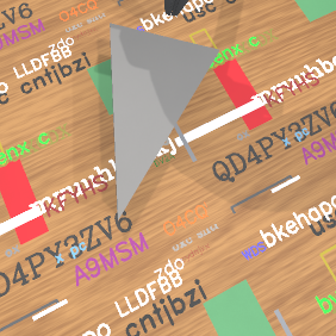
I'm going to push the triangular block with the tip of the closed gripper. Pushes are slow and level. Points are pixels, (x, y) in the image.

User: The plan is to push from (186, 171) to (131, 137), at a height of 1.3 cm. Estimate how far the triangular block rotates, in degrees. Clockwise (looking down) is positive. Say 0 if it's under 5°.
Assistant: 29
